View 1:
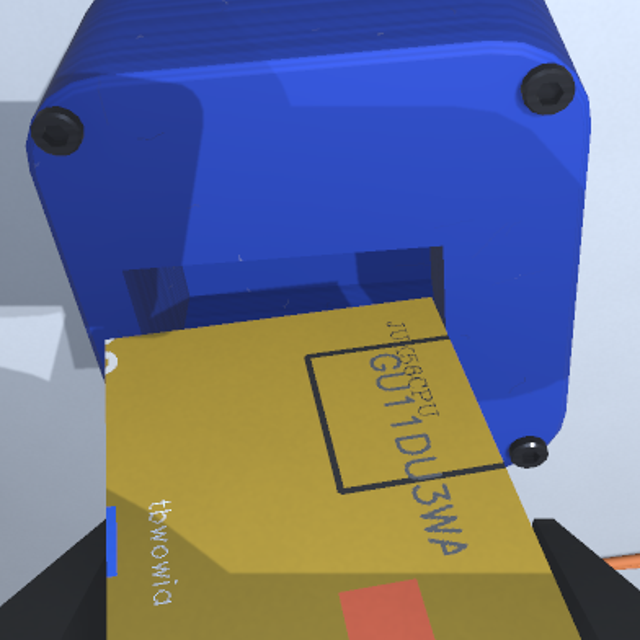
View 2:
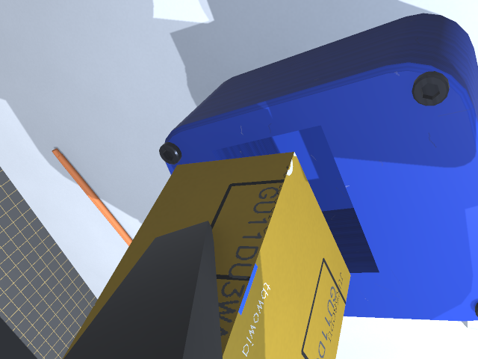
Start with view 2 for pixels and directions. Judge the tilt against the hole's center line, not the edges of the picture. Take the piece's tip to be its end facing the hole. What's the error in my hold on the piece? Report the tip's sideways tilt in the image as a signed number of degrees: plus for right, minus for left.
-7°
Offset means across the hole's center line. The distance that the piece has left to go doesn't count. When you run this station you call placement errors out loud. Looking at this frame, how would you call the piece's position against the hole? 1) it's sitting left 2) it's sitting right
1
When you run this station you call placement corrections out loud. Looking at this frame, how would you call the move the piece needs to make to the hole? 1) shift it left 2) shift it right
2
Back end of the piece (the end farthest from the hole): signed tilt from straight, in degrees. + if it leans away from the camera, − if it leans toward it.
9°
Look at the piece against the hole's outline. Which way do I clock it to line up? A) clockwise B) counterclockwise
B
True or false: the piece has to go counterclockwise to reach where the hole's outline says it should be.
True.
